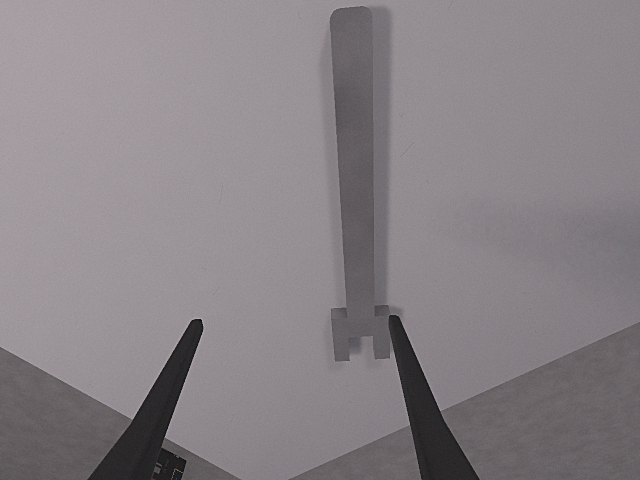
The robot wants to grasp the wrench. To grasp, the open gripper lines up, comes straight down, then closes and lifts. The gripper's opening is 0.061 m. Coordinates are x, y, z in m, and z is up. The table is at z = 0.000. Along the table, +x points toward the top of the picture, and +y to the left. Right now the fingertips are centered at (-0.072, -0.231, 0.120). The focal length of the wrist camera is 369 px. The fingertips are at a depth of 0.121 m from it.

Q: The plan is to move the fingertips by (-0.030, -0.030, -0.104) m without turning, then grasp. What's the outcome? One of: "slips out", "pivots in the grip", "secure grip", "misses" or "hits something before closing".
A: misses
